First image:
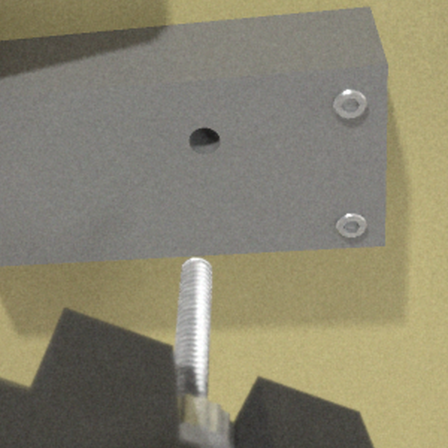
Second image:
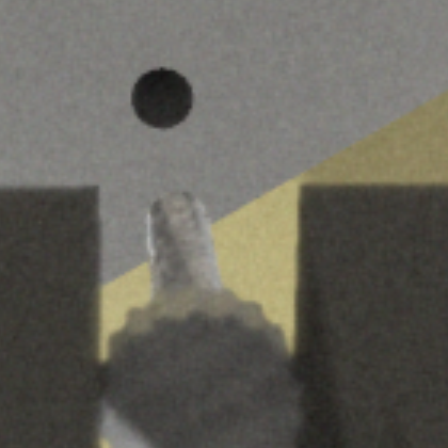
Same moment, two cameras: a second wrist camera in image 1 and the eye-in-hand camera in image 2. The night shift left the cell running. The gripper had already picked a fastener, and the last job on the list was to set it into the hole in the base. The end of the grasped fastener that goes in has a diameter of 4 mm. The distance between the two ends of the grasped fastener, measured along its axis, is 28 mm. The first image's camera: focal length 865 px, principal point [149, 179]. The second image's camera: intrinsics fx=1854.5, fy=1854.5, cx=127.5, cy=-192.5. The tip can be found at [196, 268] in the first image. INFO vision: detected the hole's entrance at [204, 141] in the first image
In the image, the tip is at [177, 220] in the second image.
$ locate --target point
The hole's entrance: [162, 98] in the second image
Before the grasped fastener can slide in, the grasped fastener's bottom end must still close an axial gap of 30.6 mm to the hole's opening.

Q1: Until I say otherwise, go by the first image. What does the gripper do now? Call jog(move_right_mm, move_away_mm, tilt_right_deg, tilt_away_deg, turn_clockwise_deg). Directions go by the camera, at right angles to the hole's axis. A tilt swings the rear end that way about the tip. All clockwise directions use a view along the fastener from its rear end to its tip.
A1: jog(-0.1, 0.1, 0, 0, 0)
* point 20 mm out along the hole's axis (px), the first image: [199, 218]
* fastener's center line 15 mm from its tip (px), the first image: [191, 355]
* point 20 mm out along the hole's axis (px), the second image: [171, 170]
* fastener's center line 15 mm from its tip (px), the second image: [188, 307]
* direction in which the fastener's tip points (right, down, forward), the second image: [-0.01, -0.09, 1.00]
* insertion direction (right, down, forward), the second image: [-0.01, -0.09, 1.00]
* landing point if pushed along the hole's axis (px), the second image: [161, 99]
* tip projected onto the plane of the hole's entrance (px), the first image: [205, 140]
